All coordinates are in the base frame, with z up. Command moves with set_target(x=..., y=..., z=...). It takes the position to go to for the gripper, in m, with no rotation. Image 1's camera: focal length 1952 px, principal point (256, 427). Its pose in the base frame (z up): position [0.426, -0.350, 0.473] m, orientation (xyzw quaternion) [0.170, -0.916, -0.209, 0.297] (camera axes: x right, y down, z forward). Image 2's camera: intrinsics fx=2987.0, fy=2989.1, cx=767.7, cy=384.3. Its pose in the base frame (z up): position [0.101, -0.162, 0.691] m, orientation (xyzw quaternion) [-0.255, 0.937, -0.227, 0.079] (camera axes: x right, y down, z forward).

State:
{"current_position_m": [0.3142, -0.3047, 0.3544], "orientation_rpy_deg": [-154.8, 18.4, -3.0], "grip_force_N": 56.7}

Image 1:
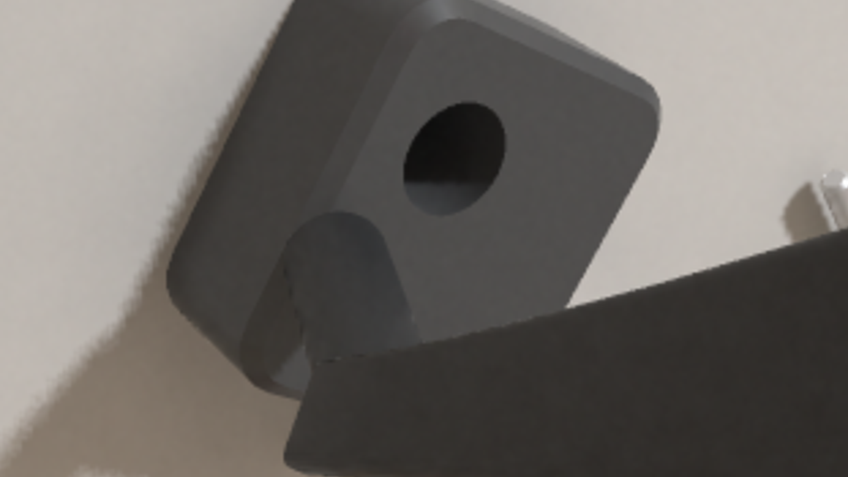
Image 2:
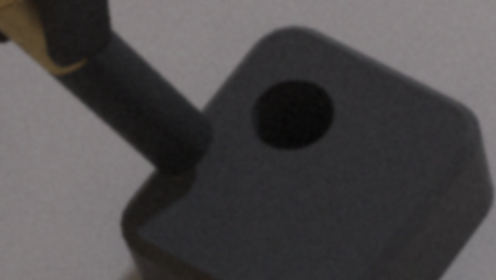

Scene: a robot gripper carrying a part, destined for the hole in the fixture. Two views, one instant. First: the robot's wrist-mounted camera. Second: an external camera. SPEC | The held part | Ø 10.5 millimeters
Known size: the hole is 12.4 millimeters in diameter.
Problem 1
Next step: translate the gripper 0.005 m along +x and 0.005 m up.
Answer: set_target(x=0.3192, y=-0.3047, z=0.3594)
